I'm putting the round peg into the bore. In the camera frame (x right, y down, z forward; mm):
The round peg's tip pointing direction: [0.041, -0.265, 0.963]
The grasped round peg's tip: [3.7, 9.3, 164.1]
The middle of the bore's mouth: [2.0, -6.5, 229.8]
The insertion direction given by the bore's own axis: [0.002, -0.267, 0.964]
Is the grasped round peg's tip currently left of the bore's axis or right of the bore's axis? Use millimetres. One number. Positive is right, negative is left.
1.8
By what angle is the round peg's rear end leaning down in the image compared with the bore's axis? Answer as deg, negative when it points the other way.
-0.1
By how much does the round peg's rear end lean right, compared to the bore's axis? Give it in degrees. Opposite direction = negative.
-2.3
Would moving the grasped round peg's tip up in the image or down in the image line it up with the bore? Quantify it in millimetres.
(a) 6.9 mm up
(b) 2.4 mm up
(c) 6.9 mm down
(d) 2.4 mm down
d
